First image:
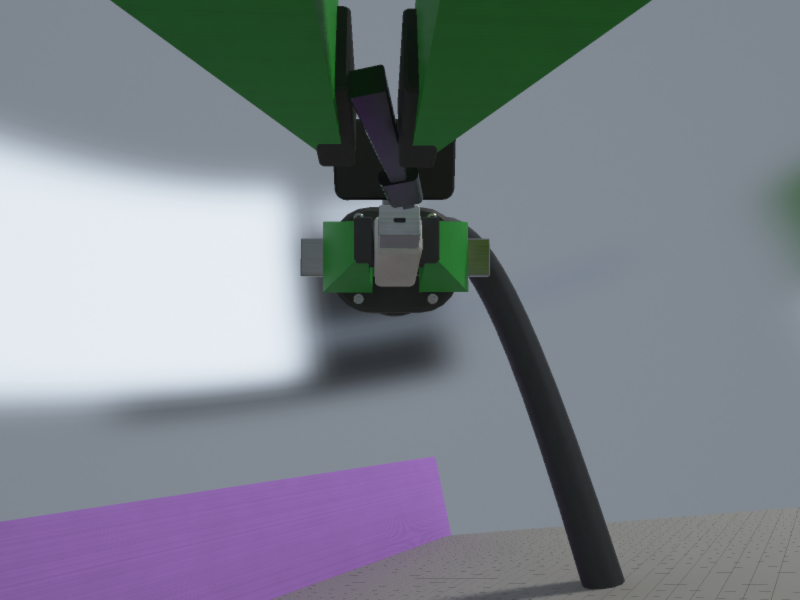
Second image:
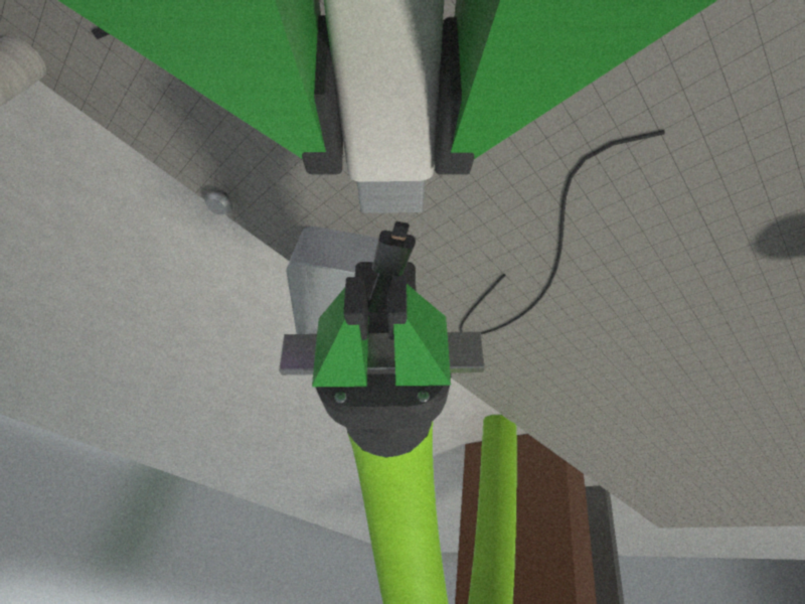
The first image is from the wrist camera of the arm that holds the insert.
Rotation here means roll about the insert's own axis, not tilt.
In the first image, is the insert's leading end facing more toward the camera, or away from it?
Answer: away
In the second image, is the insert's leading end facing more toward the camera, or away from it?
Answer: toward
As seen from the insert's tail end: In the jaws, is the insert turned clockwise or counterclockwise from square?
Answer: counterclockwise
